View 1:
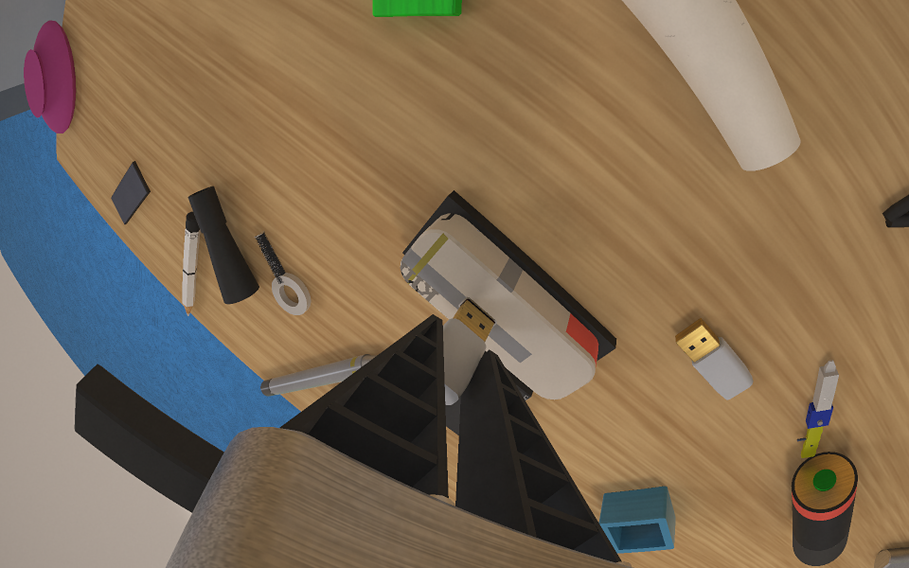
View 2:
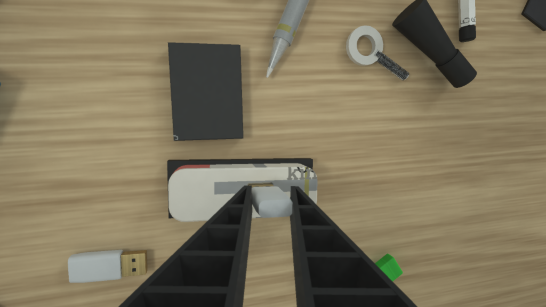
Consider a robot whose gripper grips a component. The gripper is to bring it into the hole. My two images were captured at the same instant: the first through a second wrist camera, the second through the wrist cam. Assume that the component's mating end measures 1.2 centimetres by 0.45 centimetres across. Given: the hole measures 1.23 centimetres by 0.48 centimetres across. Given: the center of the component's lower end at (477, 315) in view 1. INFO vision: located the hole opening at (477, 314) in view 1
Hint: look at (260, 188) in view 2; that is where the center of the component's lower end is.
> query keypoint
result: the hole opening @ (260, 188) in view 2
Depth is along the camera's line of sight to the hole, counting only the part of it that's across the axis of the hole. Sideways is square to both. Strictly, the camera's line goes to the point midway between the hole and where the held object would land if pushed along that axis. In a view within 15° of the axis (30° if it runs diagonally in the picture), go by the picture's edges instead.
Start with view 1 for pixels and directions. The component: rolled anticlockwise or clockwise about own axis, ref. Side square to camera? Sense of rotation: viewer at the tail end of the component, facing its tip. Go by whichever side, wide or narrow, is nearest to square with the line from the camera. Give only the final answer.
clockwise
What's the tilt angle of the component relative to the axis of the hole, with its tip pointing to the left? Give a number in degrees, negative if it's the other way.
0
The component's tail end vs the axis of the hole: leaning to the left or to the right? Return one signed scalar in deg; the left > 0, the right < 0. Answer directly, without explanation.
0
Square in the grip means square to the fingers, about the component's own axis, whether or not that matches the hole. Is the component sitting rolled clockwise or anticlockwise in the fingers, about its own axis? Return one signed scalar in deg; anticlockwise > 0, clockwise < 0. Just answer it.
0
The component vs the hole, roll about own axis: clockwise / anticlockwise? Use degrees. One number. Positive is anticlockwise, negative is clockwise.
0
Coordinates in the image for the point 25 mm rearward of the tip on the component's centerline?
(450, 362)
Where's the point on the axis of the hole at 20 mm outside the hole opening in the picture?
(457, 350)
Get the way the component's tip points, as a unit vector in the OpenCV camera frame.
[0.35, -0.49, 0.80]
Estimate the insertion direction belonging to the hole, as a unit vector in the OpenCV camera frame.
[0.35, -0.49, 0.80]
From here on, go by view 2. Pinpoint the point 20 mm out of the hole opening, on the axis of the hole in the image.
(267, 198)
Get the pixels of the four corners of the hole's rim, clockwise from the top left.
(248, 184), (272, 183), (272, 192), (248, 193)
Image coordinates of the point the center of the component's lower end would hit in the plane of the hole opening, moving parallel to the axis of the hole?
(260, 188)
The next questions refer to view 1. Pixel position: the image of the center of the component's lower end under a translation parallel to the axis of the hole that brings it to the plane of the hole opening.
(477, 314)
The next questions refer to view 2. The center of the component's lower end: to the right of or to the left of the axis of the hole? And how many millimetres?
0.0 mm
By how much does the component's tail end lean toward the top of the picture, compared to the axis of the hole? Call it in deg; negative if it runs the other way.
0
